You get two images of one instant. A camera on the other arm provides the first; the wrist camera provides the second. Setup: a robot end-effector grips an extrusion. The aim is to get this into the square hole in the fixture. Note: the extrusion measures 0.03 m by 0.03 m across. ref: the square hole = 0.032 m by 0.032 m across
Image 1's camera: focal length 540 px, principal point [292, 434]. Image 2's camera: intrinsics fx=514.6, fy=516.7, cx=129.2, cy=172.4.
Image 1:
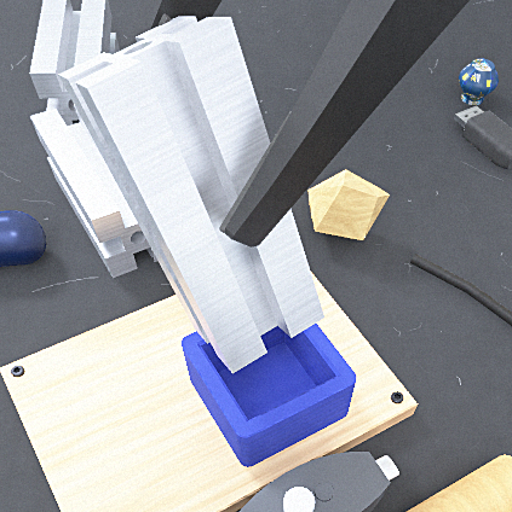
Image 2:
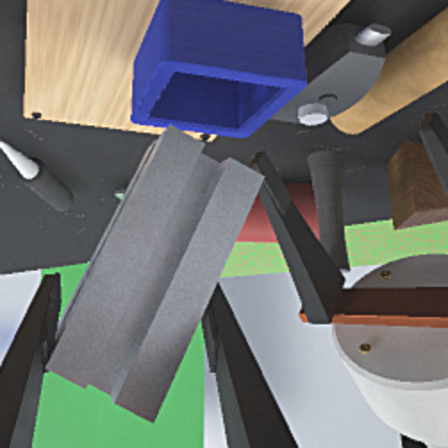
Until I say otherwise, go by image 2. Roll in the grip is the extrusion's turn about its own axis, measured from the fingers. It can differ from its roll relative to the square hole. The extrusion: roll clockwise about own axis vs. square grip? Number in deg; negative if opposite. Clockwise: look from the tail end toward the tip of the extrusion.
10.4

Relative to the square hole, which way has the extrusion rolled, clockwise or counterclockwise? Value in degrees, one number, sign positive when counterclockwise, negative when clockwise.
0.5

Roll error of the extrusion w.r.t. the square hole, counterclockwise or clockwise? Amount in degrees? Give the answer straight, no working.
0.5° counterclockwise

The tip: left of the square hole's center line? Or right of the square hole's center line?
Left

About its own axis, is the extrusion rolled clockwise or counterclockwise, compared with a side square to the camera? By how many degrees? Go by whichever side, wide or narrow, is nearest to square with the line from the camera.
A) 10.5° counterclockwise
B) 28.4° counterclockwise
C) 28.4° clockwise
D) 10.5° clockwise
D
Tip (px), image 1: [256, 323]
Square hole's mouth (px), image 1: [267, 358]
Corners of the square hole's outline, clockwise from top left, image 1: [200, 343], [285, 305], [336, 374], [248, 418]
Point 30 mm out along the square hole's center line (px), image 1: [266, 294]
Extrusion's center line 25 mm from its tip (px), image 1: [223, 246]
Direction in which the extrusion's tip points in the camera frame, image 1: [0.29, 0.65, 0.70]
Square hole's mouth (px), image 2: [210, 105]
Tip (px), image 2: [201, 161]
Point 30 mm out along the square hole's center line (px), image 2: [210, 199]
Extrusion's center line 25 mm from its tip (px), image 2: [165, 235]
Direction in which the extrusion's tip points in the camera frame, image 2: [0.45, -0.86, 0.22]
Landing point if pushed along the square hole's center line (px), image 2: [201, 108]
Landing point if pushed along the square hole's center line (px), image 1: [257, 357]

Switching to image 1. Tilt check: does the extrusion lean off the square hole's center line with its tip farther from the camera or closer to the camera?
Closer

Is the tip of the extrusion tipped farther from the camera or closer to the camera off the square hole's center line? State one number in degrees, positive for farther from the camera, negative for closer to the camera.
-16.7
